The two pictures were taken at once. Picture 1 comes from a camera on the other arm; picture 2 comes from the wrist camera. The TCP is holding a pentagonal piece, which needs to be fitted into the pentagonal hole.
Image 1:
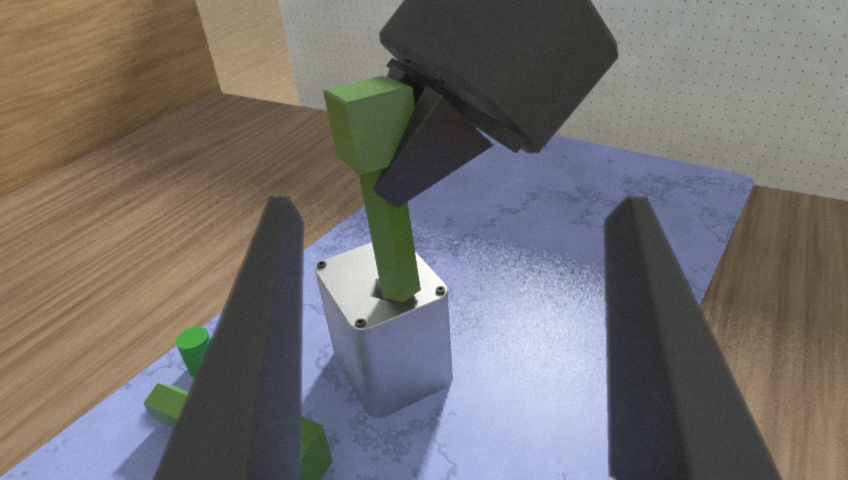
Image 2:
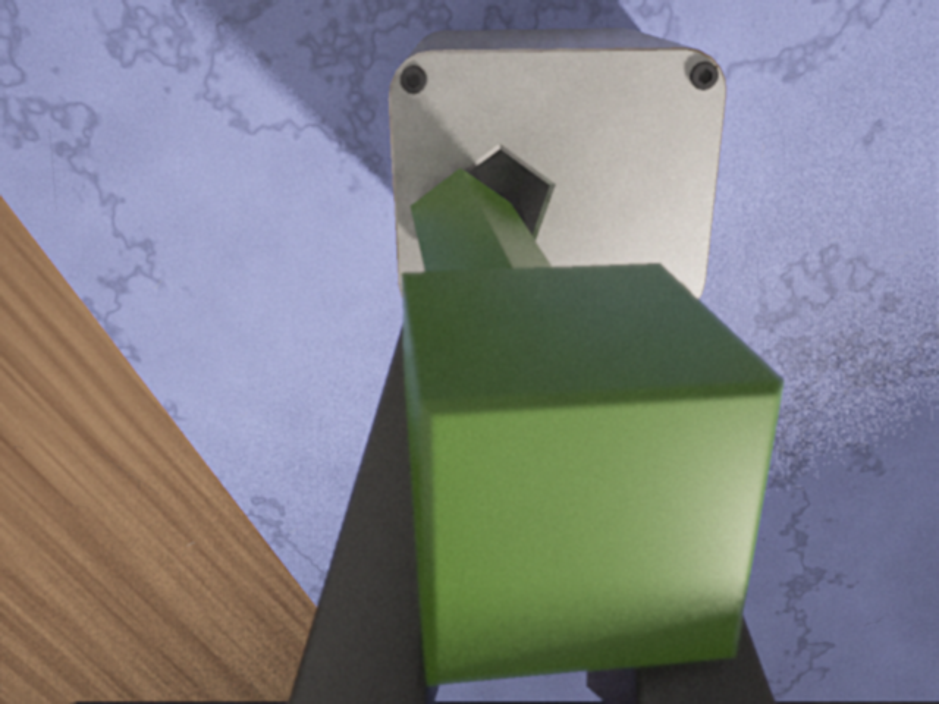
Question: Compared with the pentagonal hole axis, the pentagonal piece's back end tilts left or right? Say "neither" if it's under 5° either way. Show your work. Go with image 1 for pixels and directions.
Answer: Tip at (401, 290)
50 mm back along its center line: (387, 210)
If it were straight, that would be at (392, 215)
The difference has a component of 4.0 px left
At about 1.97 px/mm, that's 4.0 / 1.97 = 2.0 mm
Its back end leans asin(2.0 / 50) = 2° that way, so its tip points right
Answer: neither
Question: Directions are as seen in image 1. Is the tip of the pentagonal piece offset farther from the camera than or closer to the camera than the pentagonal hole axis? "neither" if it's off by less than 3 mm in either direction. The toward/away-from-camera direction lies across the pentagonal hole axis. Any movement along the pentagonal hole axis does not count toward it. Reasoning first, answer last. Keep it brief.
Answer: Image 1: tip at (401, 290), pentagonal hole at (390, 288)
Image 2: tip at (460, 220), pentagonal hole at (499, 202)
Let g be the gap along the axis, d the offset away from image 1's camera, and s the offset to the right in image 1
s ≈ 5.8 mm
In image 1 it looks -2.2 mm out along the axis: 0.77 g + 0.64 d - 0.01 s = -2.2
In image 2 it looks -8.9 mm across the axis (right is positive): 0.87 d - 0.49 s = -8.9
Solving: g = 3.0 mm, d = -7.0 mm
Answer: closer
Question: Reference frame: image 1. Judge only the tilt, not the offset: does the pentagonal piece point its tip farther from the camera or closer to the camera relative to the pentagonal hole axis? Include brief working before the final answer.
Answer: If it were straight, the pentagonal piece would be seen about 50° from end-on
It's seen about 56° from end-on
Its back end leans 56 - 50 = 6° farther from the camera, so its tip points closer to the camera
Answer: closer
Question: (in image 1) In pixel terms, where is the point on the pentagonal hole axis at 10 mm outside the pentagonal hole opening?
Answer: (388, 274)
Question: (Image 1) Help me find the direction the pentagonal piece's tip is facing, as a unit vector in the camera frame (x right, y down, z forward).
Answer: [0.12, 0.86, 0.49]
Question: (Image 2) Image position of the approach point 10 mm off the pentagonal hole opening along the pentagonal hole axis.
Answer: (501, 214)
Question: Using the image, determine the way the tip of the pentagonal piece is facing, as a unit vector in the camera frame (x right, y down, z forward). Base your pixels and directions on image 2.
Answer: [-0.12, -0.41, 0.90]
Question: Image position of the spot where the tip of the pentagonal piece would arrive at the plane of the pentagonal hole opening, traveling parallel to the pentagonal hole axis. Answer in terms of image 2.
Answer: (460, 216)
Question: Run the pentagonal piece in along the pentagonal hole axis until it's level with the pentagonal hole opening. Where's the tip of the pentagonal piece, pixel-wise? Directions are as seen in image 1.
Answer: (401, 294)
